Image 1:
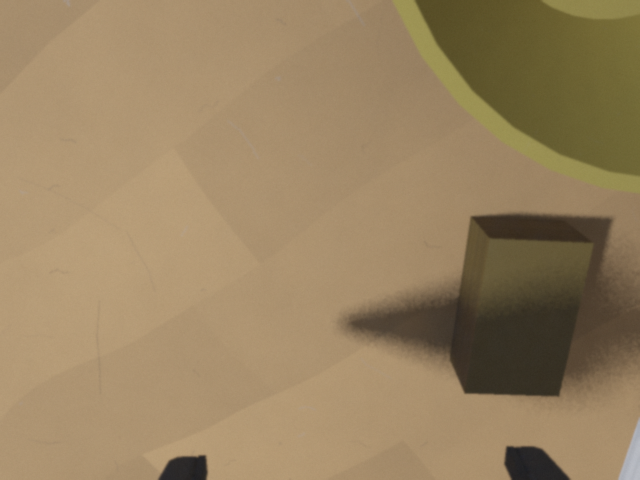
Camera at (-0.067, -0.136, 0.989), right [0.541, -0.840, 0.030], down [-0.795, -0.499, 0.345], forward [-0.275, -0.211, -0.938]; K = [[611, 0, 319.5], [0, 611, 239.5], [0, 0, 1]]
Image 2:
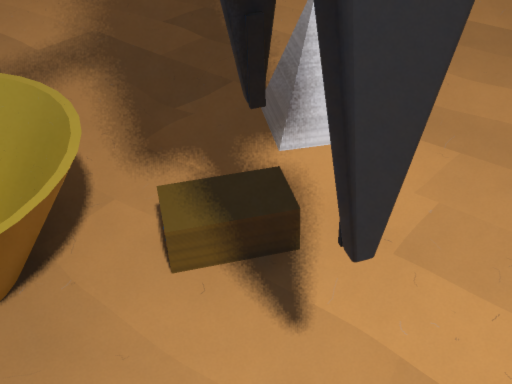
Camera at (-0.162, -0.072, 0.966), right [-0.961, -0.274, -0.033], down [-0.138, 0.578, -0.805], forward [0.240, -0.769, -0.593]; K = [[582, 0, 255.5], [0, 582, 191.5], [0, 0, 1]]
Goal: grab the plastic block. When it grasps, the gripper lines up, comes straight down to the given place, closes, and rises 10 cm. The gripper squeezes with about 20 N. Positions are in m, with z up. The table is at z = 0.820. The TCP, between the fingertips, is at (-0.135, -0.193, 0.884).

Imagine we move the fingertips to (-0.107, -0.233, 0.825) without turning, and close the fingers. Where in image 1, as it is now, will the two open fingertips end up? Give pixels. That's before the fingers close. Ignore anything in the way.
(398, 320) and (604, 315)

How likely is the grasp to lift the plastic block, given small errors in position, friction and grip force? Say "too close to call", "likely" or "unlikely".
likely
